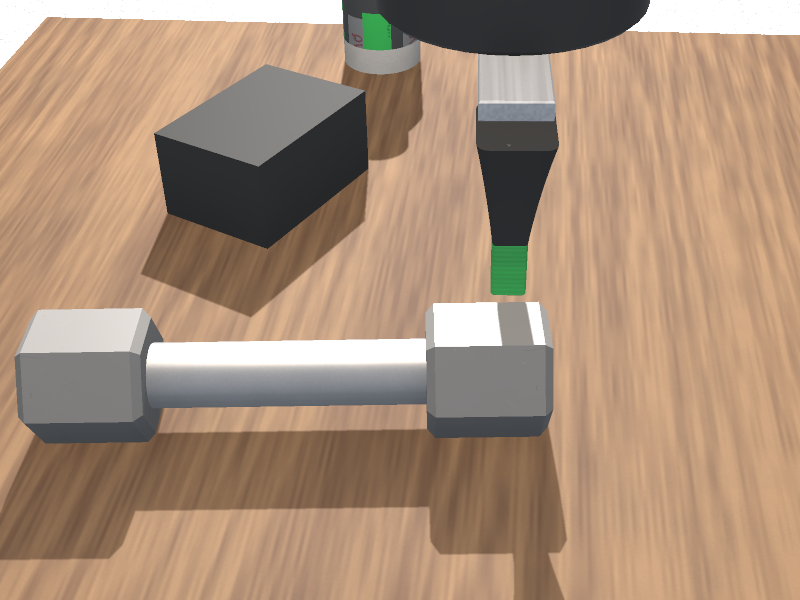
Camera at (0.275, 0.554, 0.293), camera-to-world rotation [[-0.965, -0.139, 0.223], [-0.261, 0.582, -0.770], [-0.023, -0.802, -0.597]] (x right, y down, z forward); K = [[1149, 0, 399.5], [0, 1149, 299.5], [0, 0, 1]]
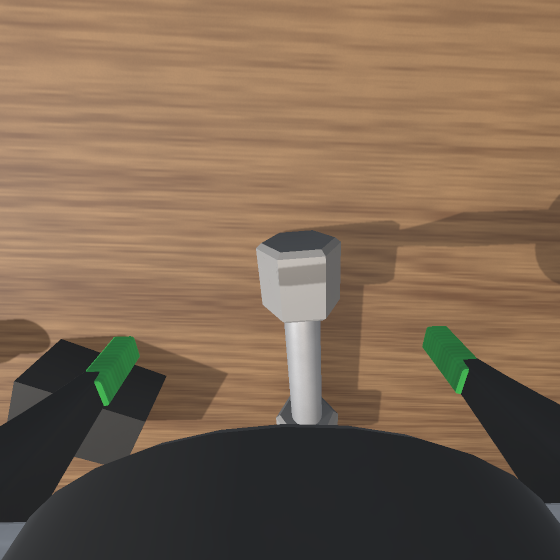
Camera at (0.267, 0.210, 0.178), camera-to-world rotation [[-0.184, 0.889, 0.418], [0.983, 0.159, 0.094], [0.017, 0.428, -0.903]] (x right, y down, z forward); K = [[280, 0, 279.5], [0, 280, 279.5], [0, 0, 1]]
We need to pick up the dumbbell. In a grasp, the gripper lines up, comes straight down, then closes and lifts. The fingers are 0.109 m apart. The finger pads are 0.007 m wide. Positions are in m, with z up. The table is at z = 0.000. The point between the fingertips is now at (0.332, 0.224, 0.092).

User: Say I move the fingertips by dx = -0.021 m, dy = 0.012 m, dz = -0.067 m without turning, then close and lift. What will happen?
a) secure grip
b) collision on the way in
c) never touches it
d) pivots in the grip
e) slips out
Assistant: e
